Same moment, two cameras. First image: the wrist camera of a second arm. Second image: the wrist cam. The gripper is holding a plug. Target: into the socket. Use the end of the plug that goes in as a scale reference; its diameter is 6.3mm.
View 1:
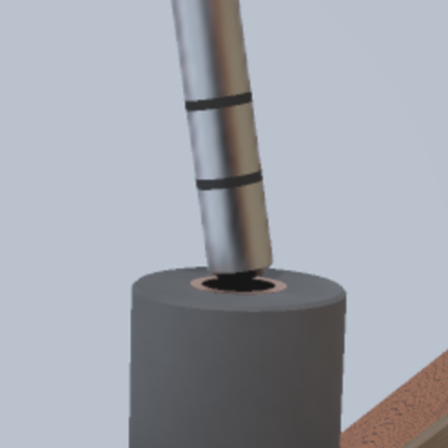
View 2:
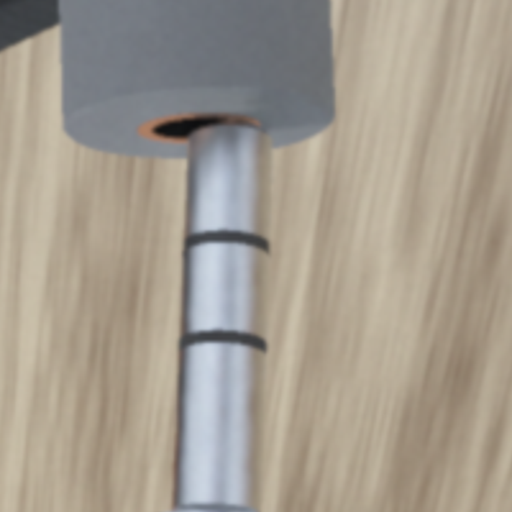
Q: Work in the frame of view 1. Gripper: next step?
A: Tilt the plug's rear end 9 deg right, pivoting on its tip. Shift the plug 2.5 mm to the near side. Then slide it straight in.

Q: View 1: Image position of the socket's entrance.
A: x=238, y=284

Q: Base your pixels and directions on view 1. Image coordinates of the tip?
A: x=242, y=275

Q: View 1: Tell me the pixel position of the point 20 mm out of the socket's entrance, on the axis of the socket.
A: x=245, y=73

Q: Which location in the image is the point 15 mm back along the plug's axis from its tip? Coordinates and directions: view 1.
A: x=221, y=121

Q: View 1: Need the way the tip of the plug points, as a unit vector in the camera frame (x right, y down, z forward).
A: [0.15, 0.97, 0.18]

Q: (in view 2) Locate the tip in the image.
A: x=230, y=129

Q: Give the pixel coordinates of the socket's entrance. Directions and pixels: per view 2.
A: x=198, y=127

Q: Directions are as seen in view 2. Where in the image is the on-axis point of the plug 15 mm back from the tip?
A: x=223, y=322

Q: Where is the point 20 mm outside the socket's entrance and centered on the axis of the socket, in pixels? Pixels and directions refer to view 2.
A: x=207, y=392

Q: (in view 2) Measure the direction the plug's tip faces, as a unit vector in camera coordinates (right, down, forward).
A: [0.06, -0.96, 0.27]

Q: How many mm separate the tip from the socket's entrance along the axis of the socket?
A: 0.5 mm

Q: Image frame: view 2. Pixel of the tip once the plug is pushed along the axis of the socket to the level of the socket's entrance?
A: x=230, y=123

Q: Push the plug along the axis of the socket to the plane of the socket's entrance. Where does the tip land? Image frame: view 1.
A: x=241, y=280
